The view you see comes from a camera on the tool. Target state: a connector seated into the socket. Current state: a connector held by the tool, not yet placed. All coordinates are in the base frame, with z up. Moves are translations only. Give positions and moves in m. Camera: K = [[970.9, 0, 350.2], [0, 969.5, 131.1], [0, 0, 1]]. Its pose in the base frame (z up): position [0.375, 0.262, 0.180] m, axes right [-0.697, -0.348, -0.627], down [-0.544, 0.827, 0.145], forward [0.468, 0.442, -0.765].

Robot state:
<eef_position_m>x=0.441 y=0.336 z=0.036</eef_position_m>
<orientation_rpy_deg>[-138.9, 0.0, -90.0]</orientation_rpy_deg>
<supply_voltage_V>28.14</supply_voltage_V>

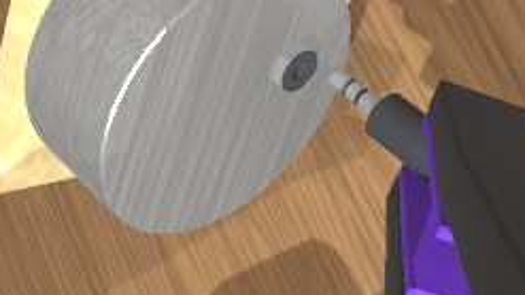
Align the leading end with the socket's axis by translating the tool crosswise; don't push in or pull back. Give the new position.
x=0.441 y=0.336 z=0.042
